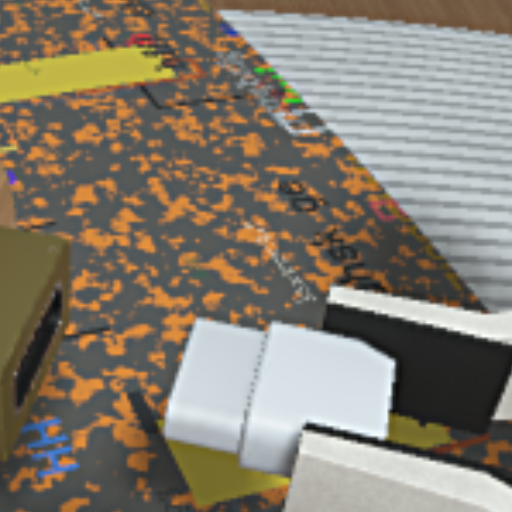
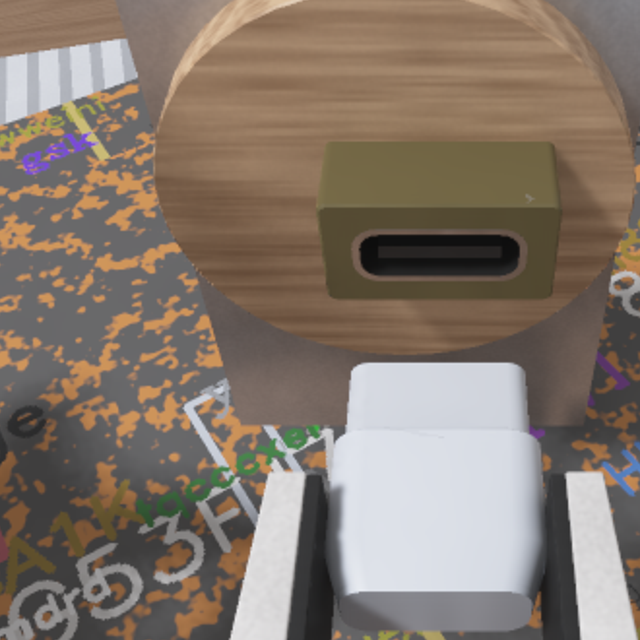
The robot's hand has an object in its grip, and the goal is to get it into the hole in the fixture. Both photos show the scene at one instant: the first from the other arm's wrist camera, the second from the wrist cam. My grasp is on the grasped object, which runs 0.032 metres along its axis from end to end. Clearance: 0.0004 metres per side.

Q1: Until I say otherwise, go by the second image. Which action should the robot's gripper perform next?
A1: It's lined up and straight, so slide it straight in.
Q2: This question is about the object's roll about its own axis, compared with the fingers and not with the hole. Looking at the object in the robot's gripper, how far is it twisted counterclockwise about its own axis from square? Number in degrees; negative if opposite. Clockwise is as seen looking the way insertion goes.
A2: 0
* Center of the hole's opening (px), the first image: (38, 346)
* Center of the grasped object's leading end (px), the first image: (180, 375)
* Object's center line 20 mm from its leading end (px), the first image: (308, 403)
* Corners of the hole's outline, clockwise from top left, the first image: (60, 280), (61, 319), (16, 416), (13, 377)
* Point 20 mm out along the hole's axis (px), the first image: (162, 371)
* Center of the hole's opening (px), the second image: (439, 255)
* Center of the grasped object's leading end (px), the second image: (438, 379)
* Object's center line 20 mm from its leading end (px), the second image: (436, 515)
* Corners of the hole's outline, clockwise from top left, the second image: (357, 234), (521, 234), (517, 276), (361, 276)
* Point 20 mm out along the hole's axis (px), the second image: (438, 362)
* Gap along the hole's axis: 22.8 mm
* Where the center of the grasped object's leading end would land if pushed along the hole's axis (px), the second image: (439, 255)
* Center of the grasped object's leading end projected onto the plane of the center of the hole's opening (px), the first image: (38, 346)
